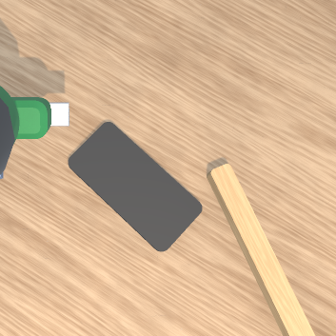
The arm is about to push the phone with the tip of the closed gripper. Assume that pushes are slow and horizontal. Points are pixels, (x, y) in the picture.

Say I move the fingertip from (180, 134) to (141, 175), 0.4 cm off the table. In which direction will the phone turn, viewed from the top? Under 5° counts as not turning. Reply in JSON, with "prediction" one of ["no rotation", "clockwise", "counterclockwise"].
{"prediction": "no rotation"}
